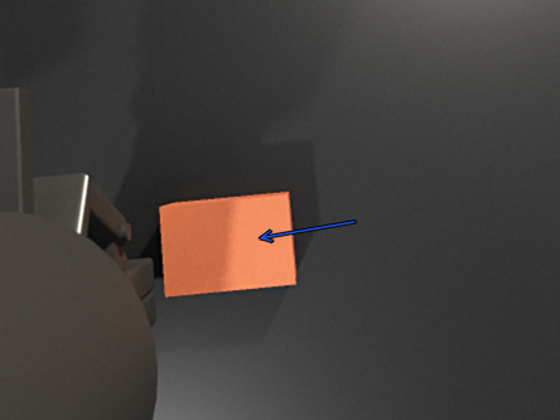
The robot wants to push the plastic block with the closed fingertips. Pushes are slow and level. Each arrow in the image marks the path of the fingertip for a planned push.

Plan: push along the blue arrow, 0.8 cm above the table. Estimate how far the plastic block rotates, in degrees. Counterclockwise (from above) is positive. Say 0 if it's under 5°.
0
